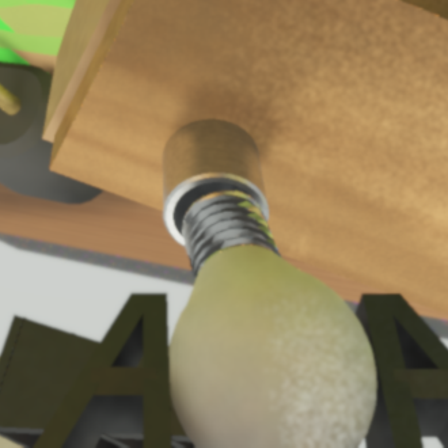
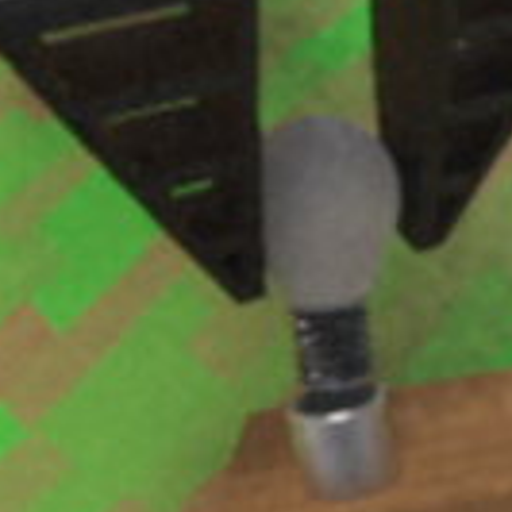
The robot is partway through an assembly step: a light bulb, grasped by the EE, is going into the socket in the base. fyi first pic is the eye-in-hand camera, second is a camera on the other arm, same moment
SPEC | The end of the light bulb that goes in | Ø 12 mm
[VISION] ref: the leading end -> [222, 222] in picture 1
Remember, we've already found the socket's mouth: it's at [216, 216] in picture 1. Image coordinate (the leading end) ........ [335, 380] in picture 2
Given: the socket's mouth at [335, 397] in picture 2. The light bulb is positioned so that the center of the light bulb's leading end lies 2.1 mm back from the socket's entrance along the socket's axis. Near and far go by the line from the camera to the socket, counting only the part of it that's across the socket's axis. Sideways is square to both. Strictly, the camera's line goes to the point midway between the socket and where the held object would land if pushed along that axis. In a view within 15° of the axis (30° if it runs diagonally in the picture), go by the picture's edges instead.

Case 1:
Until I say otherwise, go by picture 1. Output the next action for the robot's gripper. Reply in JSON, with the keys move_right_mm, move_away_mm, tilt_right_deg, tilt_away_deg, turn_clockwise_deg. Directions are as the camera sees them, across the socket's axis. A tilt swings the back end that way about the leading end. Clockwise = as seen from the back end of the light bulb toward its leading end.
{"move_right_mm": -0.9, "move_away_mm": 0.7, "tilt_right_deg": -8, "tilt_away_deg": 3, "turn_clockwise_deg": 0}
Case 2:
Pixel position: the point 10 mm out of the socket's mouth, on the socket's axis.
[221, 268]
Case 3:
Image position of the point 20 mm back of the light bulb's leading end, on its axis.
[256, 330]
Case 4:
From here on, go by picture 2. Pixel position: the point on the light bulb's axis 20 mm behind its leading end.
[321, 241]
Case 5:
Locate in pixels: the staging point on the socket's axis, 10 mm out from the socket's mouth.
[320, 331]
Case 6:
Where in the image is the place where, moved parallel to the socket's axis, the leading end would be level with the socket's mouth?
[338, 394]
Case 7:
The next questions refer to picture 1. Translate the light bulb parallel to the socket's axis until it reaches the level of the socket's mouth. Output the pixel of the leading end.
[221, 212]
